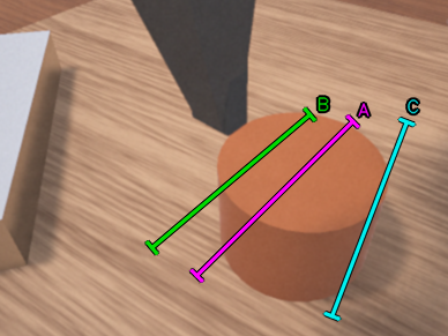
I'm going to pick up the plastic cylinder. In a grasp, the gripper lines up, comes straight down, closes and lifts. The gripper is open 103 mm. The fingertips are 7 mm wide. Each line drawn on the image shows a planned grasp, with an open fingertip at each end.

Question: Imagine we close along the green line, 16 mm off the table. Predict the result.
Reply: A finger catches its edge, and pushes it aside.
